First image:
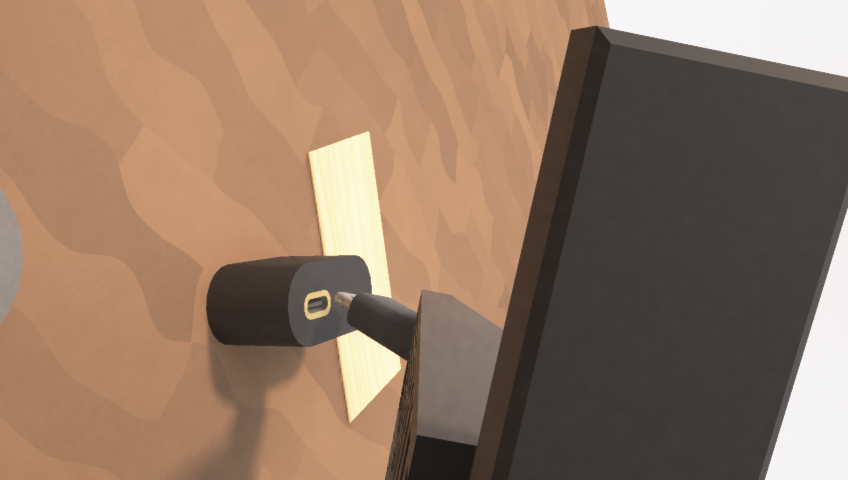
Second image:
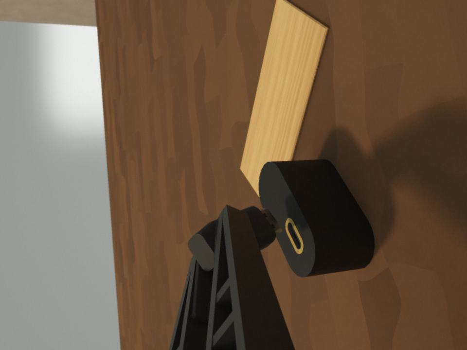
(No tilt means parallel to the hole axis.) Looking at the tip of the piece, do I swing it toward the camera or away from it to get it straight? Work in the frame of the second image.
Toward
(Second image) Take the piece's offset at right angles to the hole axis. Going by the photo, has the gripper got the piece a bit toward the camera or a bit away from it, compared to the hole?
A bit away from the camera, 4 mm.
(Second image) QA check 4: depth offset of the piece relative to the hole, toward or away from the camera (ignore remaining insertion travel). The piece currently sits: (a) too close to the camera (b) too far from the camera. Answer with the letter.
b
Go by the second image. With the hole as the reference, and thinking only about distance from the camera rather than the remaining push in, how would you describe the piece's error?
Further from the camera than the target
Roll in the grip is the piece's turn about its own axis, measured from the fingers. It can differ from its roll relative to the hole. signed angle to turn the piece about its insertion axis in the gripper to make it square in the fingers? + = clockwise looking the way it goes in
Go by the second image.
-11°
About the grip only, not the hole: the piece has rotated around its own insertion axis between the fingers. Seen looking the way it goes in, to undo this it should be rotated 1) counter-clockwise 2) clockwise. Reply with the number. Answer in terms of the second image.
1
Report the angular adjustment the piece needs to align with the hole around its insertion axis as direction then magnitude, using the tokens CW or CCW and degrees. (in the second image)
CCW 11
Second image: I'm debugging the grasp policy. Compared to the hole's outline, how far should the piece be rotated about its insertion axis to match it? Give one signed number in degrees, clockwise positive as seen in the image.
-11°
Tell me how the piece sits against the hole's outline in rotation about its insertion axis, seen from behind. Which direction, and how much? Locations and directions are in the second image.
Clockwise, 11 degrees
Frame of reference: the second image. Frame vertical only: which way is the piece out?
Toward the top
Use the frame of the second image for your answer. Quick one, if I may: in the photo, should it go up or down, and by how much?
Down, 5 mm
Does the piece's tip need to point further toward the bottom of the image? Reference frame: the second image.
Yes
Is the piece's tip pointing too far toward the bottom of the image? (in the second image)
No
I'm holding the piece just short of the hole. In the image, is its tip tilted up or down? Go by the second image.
Up
